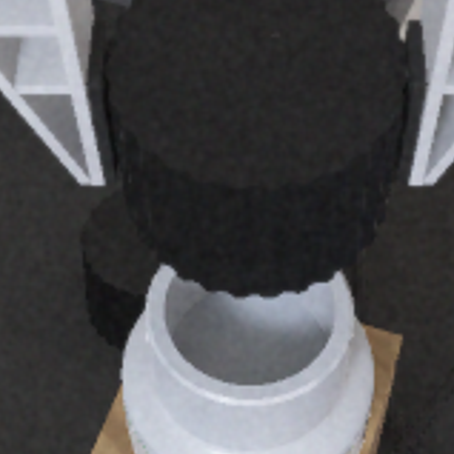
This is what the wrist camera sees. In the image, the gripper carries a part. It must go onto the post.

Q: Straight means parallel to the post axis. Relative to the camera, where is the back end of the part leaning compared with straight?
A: Toward the camera
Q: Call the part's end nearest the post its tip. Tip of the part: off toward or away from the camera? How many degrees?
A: Away, 4°
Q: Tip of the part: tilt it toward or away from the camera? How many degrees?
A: Toward, 4°
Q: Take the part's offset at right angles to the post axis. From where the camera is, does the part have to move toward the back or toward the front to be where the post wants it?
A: front
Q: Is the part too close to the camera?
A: No.
